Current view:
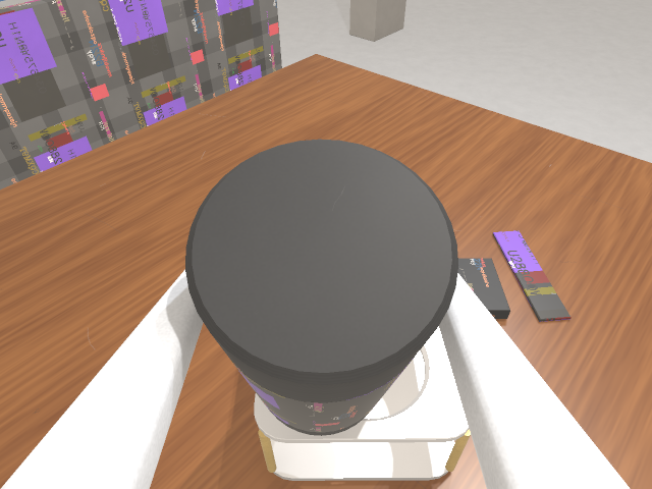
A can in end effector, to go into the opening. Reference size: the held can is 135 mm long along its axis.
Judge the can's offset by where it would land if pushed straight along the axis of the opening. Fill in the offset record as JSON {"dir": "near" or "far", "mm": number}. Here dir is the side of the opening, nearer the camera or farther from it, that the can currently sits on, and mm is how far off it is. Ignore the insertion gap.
{"dir": "near", "mm": 16}
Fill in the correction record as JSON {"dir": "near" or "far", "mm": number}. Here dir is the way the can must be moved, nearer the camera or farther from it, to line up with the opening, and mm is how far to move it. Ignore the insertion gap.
{"dir": "far", "mm": 16}
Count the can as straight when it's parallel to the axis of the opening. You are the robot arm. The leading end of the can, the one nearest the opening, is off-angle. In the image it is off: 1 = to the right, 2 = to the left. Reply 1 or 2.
2
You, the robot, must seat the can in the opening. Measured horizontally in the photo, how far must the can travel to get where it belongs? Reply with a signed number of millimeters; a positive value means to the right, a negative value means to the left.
+23 mm
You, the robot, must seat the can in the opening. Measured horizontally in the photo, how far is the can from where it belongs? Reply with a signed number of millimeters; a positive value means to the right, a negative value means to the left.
-23 mm
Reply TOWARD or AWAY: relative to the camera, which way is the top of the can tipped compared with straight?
TOWARD
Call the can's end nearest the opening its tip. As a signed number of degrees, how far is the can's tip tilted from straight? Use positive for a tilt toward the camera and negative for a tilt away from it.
-20°
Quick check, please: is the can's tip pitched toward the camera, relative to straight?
No
